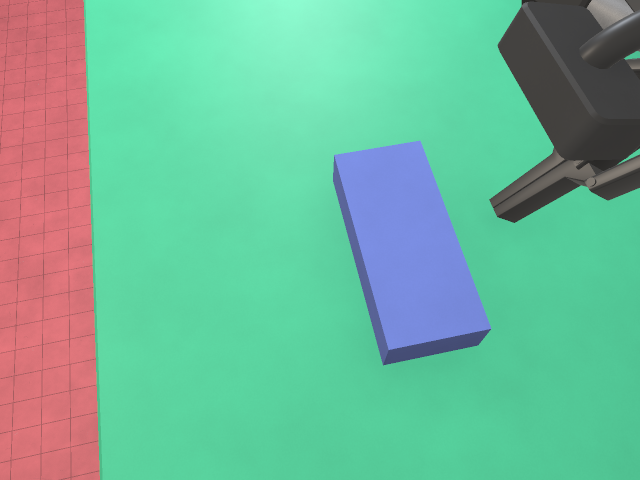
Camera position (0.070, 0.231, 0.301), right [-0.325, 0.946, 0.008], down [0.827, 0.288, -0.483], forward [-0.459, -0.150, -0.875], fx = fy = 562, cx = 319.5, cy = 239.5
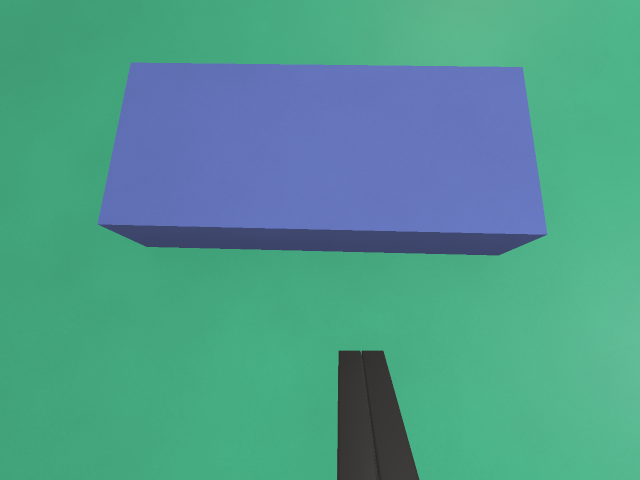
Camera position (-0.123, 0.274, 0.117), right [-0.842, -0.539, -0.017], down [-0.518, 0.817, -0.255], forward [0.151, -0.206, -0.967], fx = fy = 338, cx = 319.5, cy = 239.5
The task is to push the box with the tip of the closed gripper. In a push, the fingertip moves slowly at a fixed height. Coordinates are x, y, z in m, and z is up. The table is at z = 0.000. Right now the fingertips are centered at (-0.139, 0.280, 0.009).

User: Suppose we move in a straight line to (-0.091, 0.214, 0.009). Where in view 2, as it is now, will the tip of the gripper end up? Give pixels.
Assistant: (340, 134)

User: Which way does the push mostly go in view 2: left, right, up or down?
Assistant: up

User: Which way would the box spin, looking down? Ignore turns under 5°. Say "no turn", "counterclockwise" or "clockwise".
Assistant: counterclockwise
